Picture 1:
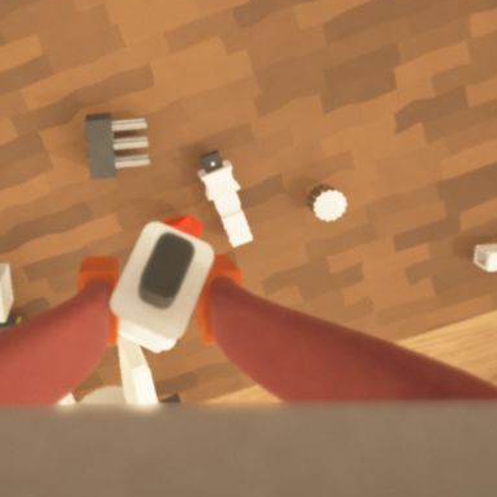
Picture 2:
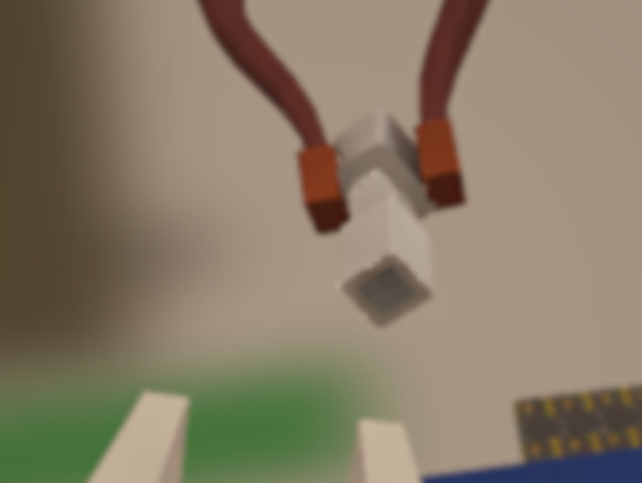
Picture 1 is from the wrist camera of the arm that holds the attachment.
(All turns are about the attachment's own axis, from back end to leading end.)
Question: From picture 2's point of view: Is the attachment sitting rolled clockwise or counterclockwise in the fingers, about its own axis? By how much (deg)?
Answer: counterclockwise, 26°

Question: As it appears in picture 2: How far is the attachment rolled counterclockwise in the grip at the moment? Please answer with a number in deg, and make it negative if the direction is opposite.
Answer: 26

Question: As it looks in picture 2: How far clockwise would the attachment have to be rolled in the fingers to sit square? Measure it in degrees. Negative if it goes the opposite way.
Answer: 26

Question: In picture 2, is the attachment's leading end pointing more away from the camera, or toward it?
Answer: toward

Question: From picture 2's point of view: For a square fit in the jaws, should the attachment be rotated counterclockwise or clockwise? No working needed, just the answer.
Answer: clockwise
